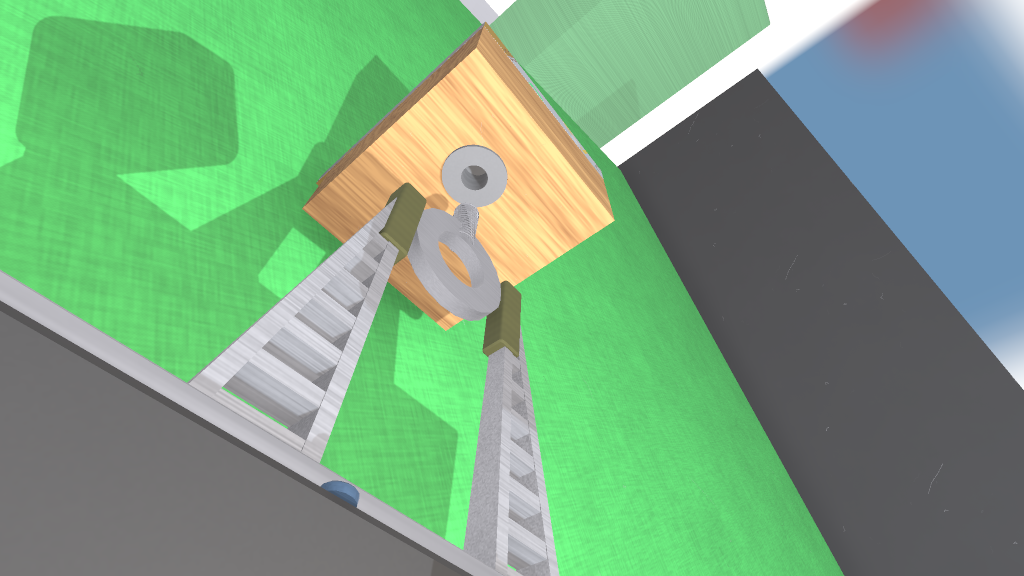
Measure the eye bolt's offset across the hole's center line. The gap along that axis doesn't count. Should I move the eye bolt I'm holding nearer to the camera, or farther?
I should move it nearer.

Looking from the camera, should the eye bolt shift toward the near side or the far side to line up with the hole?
Near side
